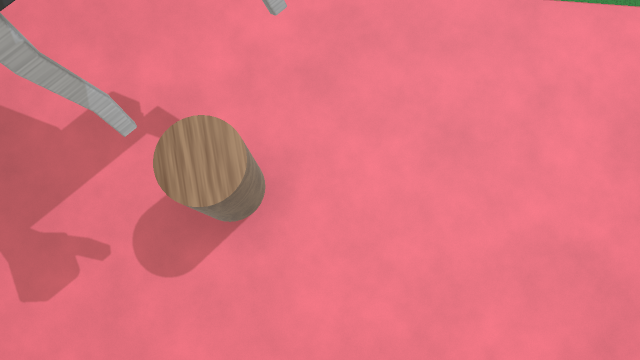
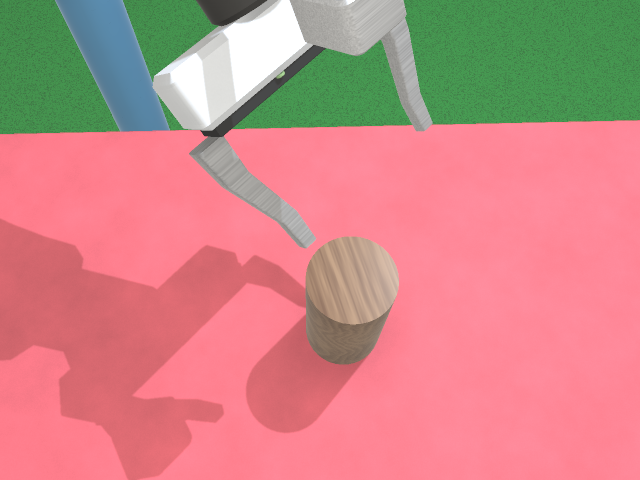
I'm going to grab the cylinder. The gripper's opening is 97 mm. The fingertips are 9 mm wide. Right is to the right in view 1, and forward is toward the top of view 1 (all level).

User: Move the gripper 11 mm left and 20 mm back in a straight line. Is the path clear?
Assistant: Yes.
